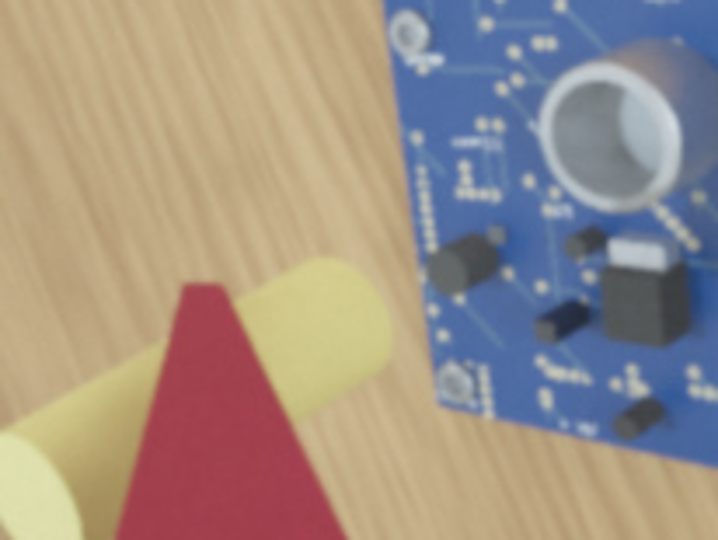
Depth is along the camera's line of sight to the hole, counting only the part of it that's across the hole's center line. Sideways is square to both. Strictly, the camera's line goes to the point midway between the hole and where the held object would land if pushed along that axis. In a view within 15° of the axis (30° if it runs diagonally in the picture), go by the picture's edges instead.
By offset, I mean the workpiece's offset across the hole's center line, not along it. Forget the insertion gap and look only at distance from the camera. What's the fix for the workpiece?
Move it toward the camera.

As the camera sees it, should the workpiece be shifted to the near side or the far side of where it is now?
the near side

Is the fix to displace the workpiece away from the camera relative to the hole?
No

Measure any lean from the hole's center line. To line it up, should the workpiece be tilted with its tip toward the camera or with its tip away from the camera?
Tilt it 1.7° with its tip away from the camera.

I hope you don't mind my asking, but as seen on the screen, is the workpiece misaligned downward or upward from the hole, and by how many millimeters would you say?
Downward, 3.4 mm

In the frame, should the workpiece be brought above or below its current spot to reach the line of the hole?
Above

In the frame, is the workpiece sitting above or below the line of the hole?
Below
